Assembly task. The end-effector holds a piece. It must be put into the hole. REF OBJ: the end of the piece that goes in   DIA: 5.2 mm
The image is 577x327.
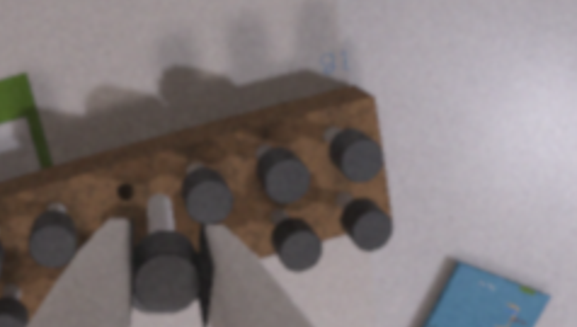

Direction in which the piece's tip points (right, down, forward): [-0.05, -0.41, 0.91]
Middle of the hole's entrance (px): x=125, y=192
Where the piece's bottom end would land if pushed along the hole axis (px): x=145, y=153
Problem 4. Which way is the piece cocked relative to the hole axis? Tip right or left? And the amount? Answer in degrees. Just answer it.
Right, 3°
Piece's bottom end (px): x=159, y=204
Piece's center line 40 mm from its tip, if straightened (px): x=180, y=283
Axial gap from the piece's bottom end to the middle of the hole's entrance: 40.6 mm
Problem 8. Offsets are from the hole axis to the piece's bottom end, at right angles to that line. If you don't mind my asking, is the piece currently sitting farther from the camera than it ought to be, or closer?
closer
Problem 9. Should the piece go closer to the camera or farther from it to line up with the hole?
Farther
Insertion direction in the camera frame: [-0.10, -0.41, 0.91]
